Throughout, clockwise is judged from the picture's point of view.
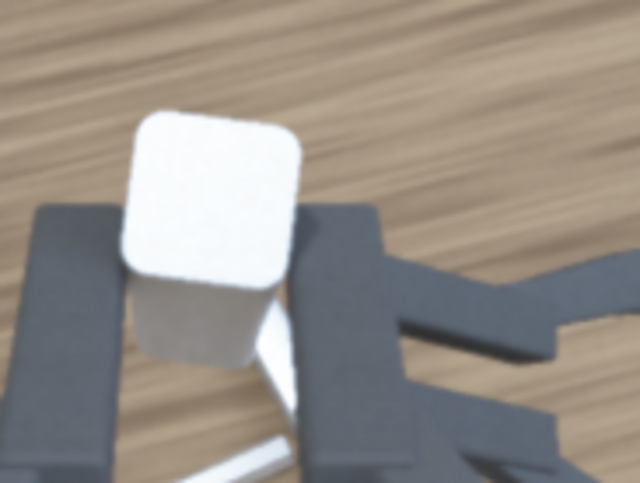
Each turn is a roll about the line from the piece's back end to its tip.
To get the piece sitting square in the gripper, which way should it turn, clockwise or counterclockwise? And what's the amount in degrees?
7° counterclockwise
